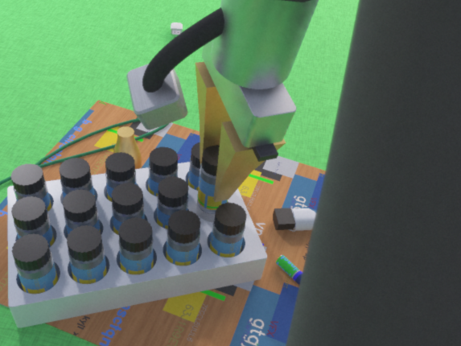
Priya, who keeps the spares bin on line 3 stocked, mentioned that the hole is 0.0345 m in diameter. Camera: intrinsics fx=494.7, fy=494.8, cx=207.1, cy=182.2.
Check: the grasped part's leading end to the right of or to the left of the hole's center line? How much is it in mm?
left, 2.2 mm
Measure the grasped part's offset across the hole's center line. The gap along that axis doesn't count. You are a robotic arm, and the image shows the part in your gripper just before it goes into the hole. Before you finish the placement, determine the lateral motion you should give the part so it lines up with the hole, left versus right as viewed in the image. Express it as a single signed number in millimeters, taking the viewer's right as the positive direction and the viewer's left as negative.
+2.2 mm
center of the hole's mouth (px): (213, 208)
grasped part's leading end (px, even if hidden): (211, 204)
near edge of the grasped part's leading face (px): (210, 213)
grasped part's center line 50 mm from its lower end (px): (216, 165)
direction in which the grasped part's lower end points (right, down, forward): [-0.08, 0.70, 0.71]
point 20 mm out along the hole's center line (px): (215, 194)
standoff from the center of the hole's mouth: 7.3 mm
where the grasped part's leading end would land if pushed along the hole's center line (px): (211, 209)
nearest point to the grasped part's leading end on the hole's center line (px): (214, 203)
